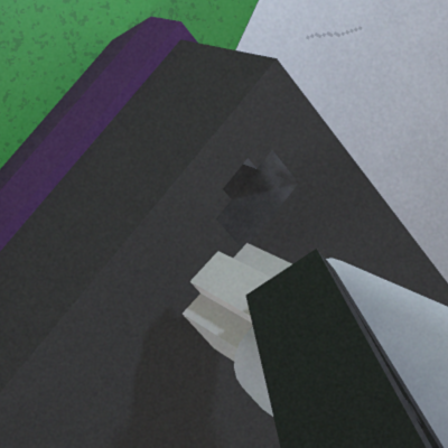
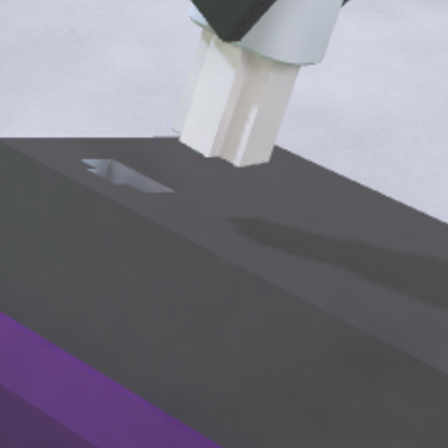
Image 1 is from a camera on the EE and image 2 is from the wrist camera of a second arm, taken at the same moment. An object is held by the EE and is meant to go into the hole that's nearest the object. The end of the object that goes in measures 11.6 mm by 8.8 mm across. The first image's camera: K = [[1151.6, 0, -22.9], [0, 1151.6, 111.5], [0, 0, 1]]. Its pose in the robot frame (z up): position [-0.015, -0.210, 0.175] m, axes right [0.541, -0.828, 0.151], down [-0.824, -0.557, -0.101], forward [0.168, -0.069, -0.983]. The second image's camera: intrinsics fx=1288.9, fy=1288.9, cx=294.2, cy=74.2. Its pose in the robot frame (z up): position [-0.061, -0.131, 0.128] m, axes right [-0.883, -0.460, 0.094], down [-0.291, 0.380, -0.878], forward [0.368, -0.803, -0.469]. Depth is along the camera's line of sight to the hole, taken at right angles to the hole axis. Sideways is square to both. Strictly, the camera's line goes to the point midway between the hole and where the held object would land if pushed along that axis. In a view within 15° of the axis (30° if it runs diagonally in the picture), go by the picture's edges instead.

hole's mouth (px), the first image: [258, 200]
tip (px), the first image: [229, 295]
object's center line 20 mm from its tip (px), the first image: [331, 351]
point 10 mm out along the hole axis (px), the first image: [310, 220]
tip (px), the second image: [219, 146]
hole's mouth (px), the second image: [127, 175]
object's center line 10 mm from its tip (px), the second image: [242, 76]
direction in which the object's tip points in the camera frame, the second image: [-0.31, 0.92, 0.25]
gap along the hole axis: 9.8 mm
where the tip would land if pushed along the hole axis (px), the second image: [196, 216]
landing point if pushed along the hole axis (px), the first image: [181, 271]
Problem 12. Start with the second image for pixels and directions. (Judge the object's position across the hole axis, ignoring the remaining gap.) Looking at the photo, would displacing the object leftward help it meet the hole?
Yes
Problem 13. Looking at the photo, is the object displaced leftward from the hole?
No
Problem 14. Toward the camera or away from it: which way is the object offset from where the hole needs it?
Toward
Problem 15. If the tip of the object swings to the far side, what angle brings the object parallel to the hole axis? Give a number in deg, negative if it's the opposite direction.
-7
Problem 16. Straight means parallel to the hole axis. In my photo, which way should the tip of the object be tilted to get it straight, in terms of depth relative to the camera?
Toward the camera
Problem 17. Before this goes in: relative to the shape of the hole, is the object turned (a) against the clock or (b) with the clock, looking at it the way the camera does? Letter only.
b
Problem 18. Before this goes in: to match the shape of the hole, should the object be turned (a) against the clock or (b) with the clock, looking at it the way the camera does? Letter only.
a
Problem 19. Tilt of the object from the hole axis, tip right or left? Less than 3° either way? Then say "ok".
ok
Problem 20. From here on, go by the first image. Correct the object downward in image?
No
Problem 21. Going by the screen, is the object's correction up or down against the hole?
The correction is up on the screen.
